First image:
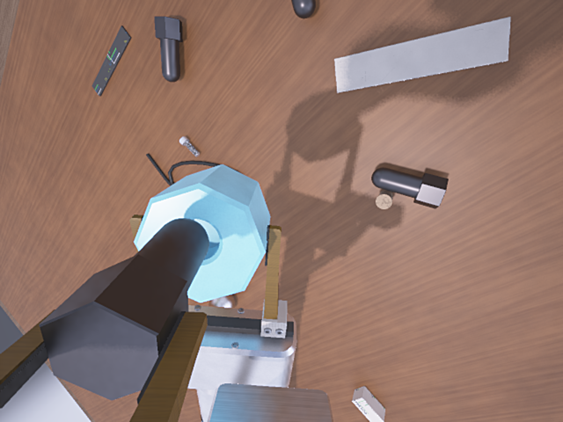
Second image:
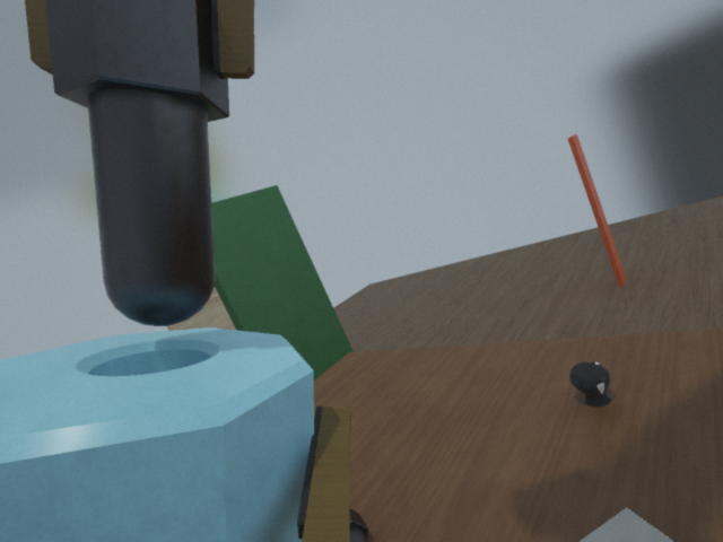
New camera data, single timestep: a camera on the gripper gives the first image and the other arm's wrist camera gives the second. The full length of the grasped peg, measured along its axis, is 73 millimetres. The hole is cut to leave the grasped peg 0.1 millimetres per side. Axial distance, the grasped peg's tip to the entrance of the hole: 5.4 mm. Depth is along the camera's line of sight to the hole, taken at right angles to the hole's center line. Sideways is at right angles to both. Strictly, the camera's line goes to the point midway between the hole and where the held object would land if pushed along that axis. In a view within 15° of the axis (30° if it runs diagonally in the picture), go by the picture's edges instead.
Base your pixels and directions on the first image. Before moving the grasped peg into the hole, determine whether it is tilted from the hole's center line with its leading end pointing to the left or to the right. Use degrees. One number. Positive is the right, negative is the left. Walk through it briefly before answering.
Leading end at (190,232)
50 mm back along its center line: (143,298)
If it were straight, that would be at (143,291)
The difference has a component of 1.4 px to the left
At about 3.05 px/mm, that's 1.4 / 3.05 = 0.5 mm
Its tail end leans asin(0.5 / 50) = 1° that way, so its leading end points to the right
So: 1

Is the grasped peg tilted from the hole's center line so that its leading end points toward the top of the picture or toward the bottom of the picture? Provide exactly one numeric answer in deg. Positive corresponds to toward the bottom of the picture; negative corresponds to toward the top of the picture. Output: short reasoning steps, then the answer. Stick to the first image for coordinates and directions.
Leading end at (190,232)
50 mm back along its center line: (143,298)
If it were straight, that would be at (143,291)
The difference has a component of 7.4 px toward the bottom of the picture
At about 2.66 px/mm, that's 7.4 / 2.66 = 2.8 mm
Its tail end leans asin(2.8 / 50) = 3° that way, so its leading end points toward the top of the picture
So: -3

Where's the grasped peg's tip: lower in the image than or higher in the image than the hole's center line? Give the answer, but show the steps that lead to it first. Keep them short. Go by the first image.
Leading end at (190,232), hole at (195,242)
Gap along the axis ≈ 5.4 mm
Pushed straight in, it lands at (193,228)
Its miss has a component of 13.7 px toward the top of the picture
Scale that way ≈ 1.82 px/mm
Offset = 13.7 / 1.82 = 7.5 mm
So: Higher
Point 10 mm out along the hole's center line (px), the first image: (190,250)
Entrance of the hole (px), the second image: (153,354)
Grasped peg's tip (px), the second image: (165,324)
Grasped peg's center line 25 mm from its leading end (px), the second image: (158,219)
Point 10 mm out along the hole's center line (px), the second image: (152,310)
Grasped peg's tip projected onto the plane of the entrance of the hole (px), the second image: (166,346)

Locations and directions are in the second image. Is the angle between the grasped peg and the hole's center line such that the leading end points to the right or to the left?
Right

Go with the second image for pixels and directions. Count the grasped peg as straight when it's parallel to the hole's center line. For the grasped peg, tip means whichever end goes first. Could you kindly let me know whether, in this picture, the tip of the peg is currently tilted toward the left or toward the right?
The tip is tilted toward the right.
